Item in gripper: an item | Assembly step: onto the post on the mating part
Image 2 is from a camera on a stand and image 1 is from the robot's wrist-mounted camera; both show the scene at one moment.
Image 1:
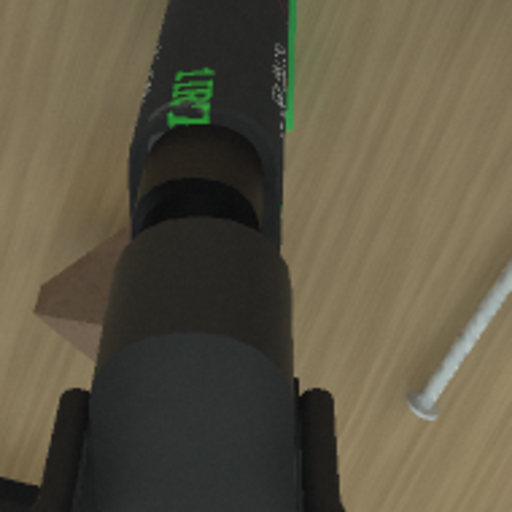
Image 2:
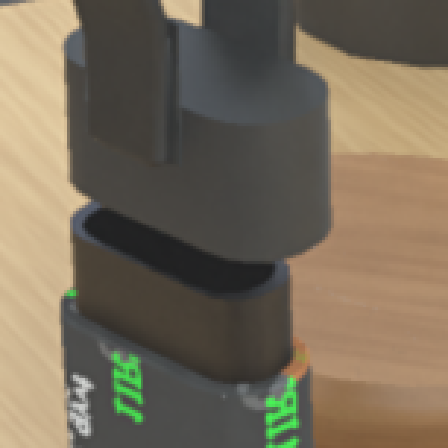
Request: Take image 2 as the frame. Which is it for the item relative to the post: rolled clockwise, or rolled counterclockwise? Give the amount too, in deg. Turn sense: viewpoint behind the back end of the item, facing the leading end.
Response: counterclockwise, 1°
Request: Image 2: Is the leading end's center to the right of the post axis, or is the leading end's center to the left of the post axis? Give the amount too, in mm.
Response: right, 3 mm
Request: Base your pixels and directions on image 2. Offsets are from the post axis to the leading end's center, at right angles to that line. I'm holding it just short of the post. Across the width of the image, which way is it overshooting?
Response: To the right.
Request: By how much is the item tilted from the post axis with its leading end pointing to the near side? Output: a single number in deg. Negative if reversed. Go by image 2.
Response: 1
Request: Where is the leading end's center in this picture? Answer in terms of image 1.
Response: [204, 363]
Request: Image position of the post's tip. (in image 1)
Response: [197, 304]
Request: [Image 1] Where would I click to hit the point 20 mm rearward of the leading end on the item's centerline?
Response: [196, 475]
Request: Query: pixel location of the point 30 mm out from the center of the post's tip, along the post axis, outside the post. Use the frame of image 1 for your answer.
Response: [175, 464]
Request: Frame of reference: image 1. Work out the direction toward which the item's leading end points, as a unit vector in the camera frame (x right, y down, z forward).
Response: [0.00, -0.49, 0.87]
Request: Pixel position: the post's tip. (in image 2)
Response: [177, 245]
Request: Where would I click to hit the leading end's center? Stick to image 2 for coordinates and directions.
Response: [197, 201]
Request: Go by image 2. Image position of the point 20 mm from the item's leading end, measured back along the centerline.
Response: [193, 83]
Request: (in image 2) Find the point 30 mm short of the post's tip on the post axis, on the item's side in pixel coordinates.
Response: [168, 71]
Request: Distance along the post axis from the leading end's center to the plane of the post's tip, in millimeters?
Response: 8 mm
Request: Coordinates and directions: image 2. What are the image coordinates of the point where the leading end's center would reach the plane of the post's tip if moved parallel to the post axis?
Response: [200, 248]
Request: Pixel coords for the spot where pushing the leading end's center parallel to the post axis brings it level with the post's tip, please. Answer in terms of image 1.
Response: [208, 324]
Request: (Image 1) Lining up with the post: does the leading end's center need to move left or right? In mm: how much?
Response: left, 2 mm
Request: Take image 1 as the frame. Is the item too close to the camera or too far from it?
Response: Too far
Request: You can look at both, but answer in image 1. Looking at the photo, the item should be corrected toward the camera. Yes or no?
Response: Yes
